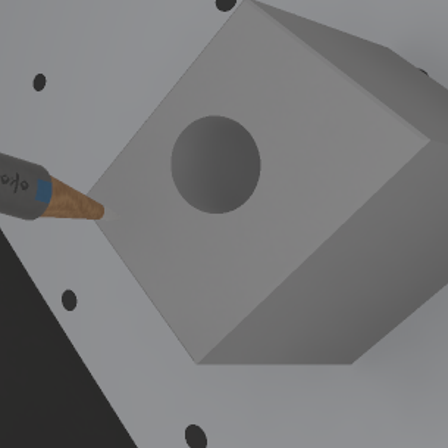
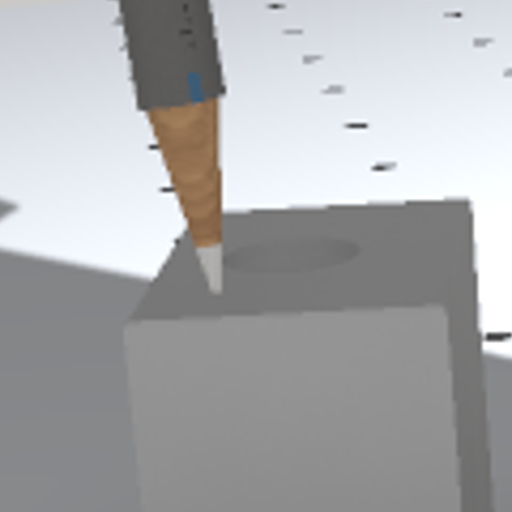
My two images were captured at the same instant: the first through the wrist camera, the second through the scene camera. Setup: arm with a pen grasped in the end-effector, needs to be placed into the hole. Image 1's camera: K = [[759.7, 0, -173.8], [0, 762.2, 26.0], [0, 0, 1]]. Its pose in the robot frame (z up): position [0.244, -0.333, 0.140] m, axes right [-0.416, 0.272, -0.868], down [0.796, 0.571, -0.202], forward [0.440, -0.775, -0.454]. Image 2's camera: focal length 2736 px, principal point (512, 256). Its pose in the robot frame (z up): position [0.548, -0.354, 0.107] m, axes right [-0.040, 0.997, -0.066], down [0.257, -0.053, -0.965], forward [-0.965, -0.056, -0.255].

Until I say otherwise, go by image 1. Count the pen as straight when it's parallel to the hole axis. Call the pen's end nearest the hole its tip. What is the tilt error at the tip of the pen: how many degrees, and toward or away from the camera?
2° toward the camera
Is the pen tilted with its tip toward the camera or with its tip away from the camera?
It's tilted 2° with its tip toward the camera.
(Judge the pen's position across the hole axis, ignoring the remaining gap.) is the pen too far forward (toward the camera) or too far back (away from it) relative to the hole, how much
too far back, 14.5 mm
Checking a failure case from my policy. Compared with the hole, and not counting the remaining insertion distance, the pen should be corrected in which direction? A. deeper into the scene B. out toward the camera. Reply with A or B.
B
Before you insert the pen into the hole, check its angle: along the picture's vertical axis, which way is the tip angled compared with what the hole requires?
Down
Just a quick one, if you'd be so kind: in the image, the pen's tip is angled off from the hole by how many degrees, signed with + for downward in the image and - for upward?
+6°
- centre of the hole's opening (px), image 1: (213, 164)
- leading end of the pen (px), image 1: (118, 217)
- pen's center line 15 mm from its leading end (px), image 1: (48, 196)
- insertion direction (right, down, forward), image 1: [0.87, 0.20, 0.45]
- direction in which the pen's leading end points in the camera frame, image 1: [0.86, 0.31, 0.41]
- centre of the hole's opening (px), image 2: (291, 255)
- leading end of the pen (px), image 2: (216, 292)
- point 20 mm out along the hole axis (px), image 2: (273, 58)
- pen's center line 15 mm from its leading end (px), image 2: (188, 136)
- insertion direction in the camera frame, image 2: [0.07, 0.96, 0.25]
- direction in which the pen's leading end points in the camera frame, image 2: [0.16, 0.97, 0.18]
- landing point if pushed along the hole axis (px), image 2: (217, 303)
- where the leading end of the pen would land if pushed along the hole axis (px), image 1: (123, 218)
